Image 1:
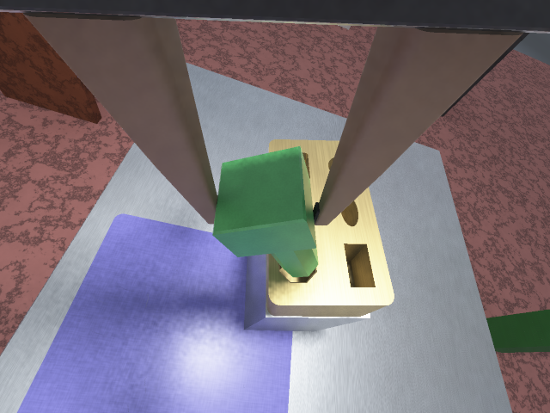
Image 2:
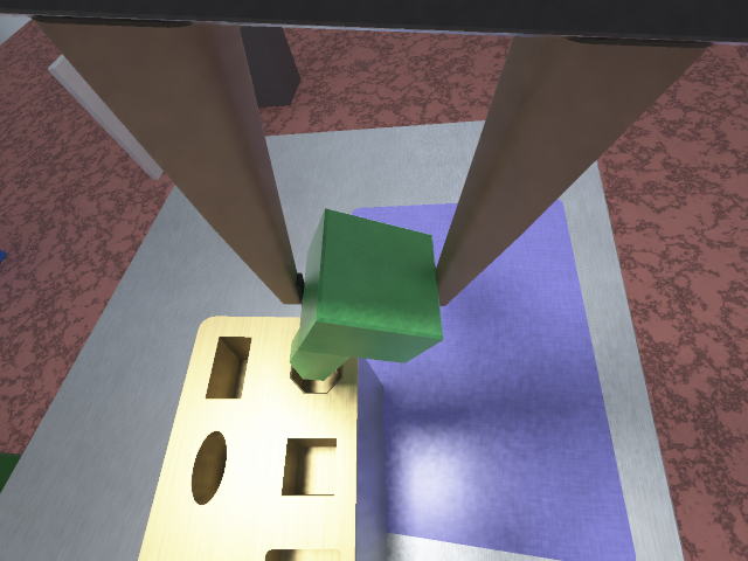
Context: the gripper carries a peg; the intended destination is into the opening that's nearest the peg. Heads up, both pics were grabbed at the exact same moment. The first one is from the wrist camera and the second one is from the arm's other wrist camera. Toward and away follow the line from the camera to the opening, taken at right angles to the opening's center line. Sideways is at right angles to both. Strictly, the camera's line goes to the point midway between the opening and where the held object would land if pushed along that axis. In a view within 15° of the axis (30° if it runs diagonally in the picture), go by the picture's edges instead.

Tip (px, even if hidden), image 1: [300, 259]
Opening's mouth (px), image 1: [297, 264]
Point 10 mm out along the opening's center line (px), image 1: [299, 260]
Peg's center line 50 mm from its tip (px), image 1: [283, 232]
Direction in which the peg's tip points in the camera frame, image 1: [0.29, 0.50, 0.82]
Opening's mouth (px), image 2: [317, 367]
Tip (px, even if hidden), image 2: [314, 355]
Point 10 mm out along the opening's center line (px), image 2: [315, 361]
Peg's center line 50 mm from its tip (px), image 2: [340, 323]
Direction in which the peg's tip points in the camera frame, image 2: [-0.36, 0.45, 0.82]
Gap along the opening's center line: 16.1 mm
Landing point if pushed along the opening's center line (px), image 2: [317, 364]
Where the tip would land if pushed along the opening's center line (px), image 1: [297, 266]
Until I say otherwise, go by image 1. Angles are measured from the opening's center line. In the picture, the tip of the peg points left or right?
right
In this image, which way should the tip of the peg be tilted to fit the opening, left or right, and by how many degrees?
Left, 18 degrees
